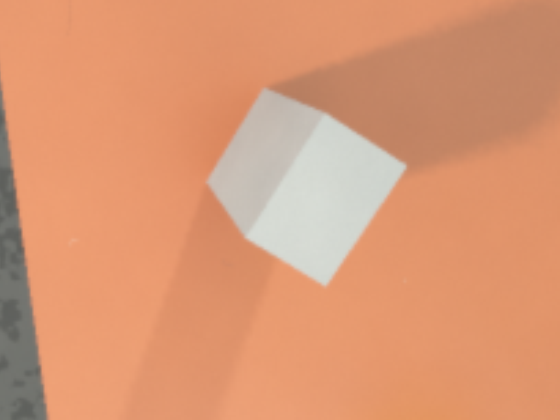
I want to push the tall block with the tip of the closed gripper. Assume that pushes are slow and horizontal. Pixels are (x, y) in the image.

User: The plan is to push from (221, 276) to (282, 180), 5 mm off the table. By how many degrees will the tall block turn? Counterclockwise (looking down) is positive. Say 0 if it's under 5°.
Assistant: 35
